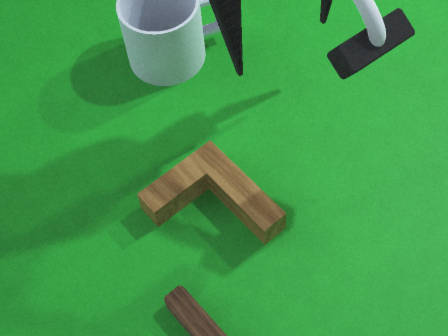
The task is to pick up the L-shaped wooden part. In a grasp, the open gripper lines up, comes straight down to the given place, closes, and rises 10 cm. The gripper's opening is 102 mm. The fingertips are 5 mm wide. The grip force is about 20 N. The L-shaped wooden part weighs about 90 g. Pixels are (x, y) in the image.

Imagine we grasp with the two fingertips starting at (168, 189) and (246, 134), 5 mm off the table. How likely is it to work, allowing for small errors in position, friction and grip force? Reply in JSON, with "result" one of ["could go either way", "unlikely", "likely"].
{"result": "unlikely"}
